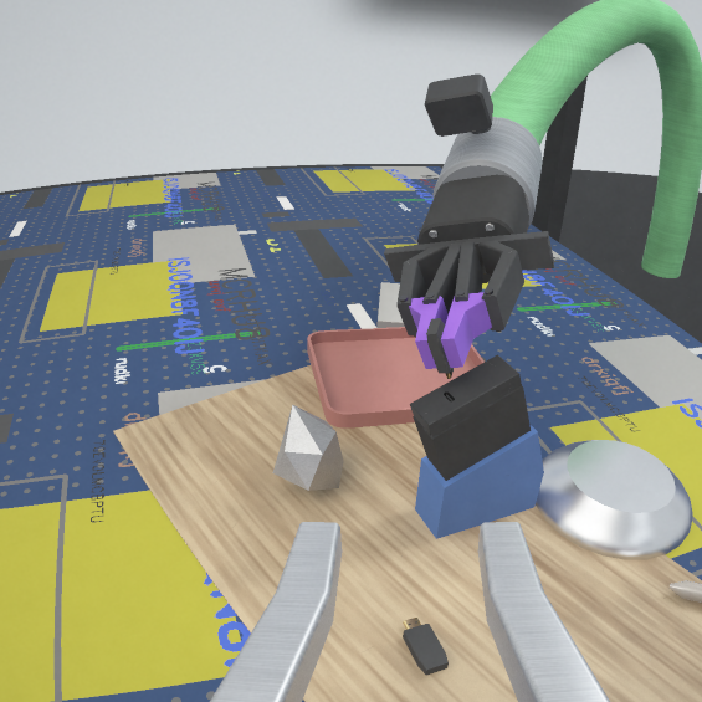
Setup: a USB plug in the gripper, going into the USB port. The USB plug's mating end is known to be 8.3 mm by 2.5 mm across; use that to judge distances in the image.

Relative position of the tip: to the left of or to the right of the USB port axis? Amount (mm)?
right, 4.0 mm
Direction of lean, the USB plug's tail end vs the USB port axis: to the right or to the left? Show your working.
Tip at (450, 373)
30 mm back along its center line: (435, 330)
If it were straight, that would be at (437, 328)
The difference has a component of 3.0 px to the left
At about 2.04 px/mm, that's 3.0 / 2.04 = 1.5 mm
Its tail end leans asin(1.5 / 30) = 3° that way, so its tip points to the right
=> left
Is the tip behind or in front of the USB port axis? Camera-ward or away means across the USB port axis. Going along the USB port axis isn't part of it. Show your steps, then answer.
Tip at (450, 373), USB port at (449, 396)
Gap along the axis ≈ 8.6 mm
Pushed straight in, it lands at (453, 385)
Its miss has a component of 9.3 px away from the viewer
Scale that way ≈ 1.28 px/mm
Offset = 9.3 / 1.28 = 7.3 mm
=> behind
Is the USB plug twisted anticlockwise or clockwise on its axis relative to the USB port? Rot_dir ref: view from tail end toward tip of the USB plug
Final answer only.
clockwise
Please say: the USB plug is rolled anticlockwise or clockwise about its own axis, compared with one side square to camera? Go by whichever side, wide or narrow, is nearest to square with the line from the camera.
clockwise
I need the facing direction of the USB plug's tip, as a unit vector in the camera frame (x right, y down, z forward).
[0.29, 0.69, 0.67]
